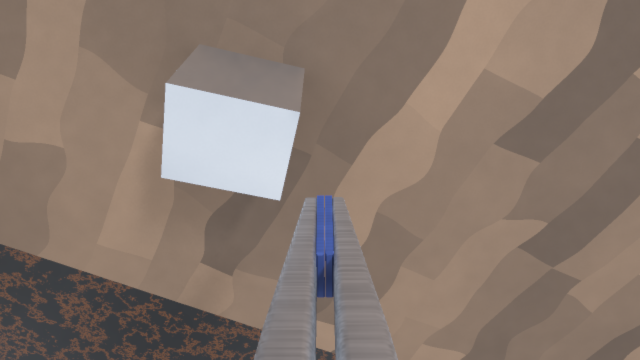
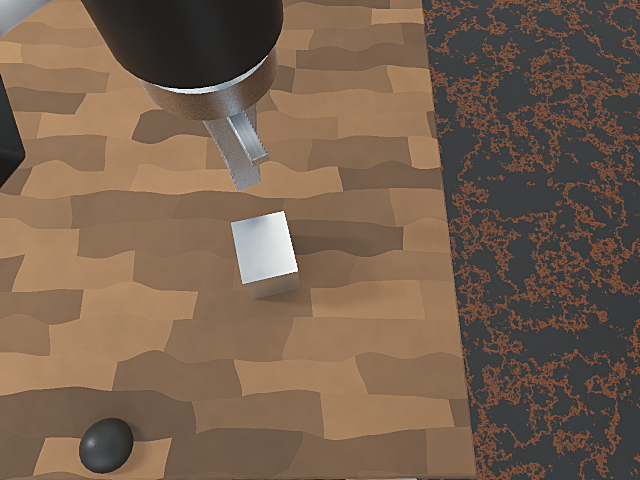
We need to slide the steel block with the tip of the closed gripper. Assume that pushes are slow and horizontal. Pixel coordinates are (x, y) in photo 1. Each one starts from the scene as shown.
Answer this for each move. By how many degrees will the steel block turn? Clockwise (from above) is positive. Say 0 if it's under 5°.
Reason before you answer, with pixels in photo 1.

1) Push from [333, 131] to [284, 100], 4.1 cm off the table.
Center of mass: [238, 119]
Looking along the push, its line passes 2.5 cm right of the center of mass.
Pushing on the right turns it counterclockwise.
Answer: -21

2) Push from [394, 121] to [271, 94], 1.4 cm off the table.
Center of mass: [238, 119]
Looking along the push, its line passes 1.0 cm right of the center of mass.
Pushing on the right turns it counterclockwise.
Answer: -19

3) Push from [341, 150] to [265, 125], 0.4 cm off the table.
Center of mass: [238, 119]
Looking along the push, its line passes 1.0 cm left of the center of mass.
Pushing on the left turns it clockwise.
Answer: 18

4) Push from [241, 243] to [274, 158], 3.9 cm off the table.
Center of mass: [238, 119]
Looking along the push, its line passes 2.1 cm right of the center of mass.
Pushing on the right turns it counterclockwise.
Answer: -28

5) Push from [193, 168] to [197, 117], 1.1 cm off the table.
Center of mass: [238, 119]
Looking along the push, its line passes 2.1 cm left of the center of mass.
Pushing on the left turns it clockwise.
Answer: 25
